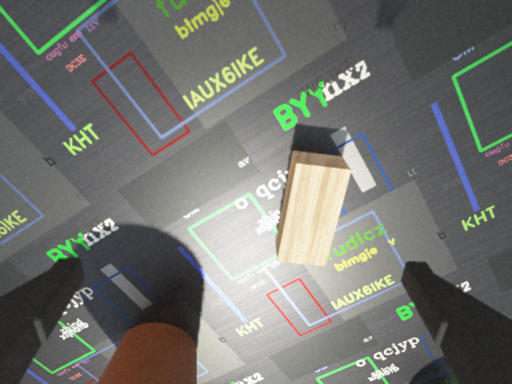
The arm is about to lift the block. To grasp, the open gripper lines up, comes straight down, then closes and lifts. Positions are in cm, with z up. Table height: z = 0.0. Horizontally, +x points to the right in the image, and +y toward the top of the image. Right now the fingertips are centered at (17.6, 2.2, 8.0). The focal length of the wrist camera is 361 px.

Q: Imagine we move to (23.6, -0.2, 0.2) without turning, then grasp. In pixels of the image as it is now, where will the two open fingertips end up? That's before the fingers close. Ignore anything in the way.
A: (267, 209) and (450, 212)

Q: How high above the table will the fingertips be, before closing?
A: 0.2 cm

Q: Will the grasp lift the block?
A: Yes

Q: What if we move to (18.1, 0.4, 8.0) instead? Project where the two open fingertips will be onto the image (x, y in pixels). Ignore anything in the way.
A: (109, 311) and (406, 313)

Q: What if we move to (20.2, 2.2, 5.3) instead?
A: (182, 220) and (441, 223)

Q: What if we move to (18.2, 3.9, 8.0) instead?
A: (92, 219) and (433, 224)

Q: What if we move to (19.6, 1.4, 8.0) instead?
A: (153, 288) and (459, 290)
